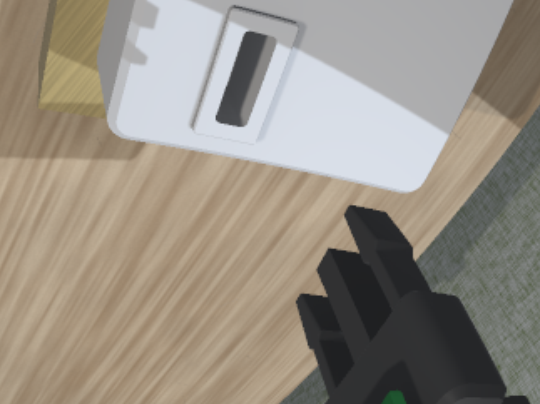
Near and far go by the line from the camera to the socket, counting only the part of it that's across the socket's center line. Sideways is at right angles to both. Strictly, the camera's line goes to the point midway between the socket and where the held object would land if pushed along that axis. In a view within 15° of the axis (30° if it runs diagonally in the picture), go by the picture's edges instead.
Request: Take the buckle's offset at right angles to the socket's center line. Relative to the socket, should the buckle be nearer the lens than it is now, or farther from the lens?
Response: Nearer

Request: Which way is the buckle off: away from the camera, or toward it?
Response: away
